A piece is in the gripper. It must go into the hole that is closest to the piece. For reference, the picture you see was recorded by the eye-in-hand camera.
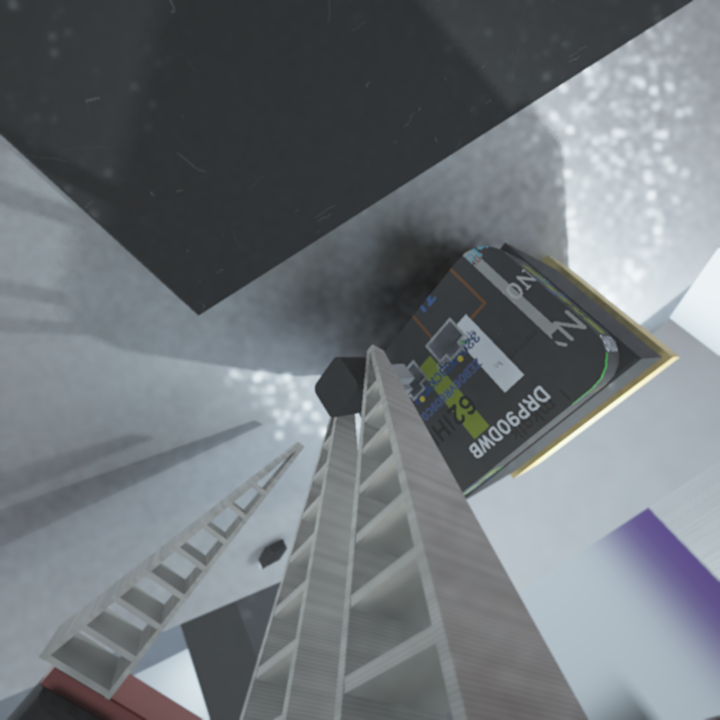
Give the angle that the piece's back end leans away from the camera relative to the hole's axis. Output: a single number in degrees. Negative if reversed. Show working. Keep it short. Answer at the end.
Tip at (400, 381)
30 mm back along its center line: (340, 386)
If it were straight, that would be at (341, 387)
The difference has a component of 0.4 px farther from the camera
At about 2.36 px/mm, that's 0.4 / 2.36 = 0.2 mm
Its back end leans asin(0.2 / 30) = 0° that way
Answer: 0
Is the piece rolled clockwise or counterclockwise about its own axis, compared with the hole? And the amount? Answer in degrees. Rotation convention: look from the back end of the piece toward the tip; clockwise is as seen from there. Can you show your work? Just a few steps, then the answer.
Across its tip, its midline runs from (393, 372) to (407, 391)
Matched to the hole, that would run from (393, 372) to (407, 391)
So it's rolled about 0°
Answer: 0°
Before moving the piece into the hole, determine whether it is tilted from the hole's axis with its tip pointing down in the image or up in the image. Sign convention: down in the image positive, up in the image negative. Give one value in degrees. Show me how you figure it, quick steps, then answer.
Tip at (400, 381)
30 mm back along its center line: (340, 386)
If it were straight, that would be at (341, 387)
The difference has a component of 0.4 px up in the image
At about 3.33 px/mm, that's 0.4 / 3.33 = 0.1 mm
Its back end leans asin(0.1 / 30) = 0° that way
Answer: 0
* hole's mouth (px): (409, 381)
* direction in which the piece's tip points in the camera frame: [0.67, -0.01, 0.74]
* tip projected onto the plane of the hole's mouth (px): (409, 381)
